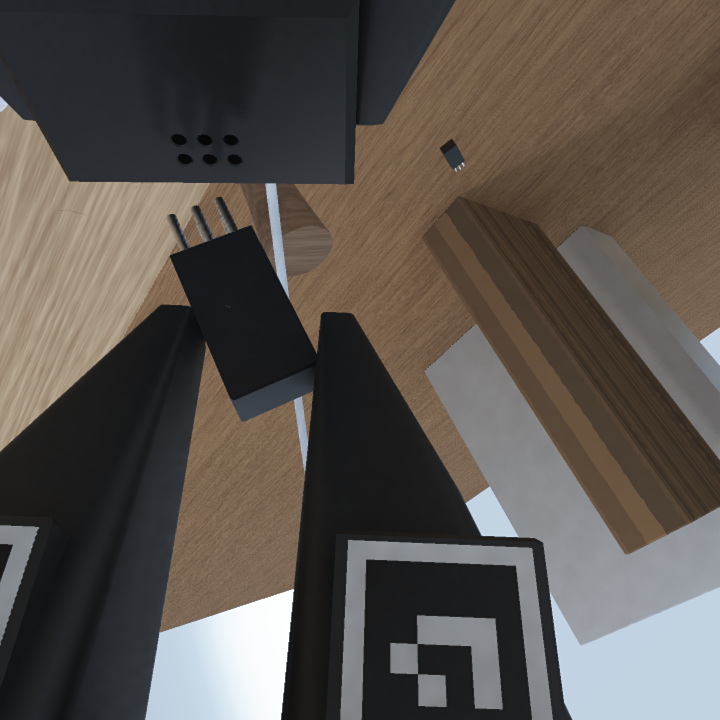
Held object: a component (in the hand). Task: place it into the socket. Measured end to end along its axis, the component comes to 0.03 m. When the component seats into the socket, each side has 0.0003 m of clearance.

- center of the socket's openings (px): [207, 150]
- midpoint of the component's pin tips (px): [198, 216]
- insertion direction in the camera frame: [-0.02, -0.89, 0.45]
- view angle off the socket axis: 45°
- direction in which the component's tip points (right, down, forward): [-0.44, -0.81, 0.38]
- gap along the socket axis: 6.2 mm
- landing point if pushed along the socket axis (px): [202, 184]
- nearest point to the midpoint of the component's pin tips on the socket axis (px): [202, 184]
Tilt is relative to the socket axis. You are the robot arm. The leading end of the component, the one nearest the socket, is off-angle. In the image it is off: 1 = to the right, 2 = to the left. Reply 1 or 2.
2
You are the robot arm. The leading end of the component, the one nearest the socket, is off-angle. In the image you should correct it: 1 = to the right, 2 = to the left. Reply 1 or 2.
1
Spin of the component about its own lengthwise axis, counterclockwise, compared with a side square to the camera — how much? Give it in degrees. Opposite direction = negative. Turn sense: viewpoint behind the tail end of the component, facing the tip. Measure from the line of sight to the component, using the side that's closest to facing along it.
-3
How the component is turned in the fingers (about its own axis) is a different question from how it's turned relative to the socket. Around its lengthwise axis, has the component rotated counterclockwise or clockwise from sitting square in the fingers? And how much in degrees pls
counterclockwise, 1°
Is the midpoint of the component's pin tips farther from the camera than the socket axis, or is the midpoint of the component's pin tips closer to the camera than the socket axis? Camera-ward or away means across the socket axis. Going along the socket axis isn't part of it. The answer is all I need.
farther
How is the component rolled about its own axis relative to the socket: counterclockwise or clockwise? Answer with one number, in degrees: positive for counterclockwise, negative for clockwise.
1
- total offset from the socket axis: 6.8 mm
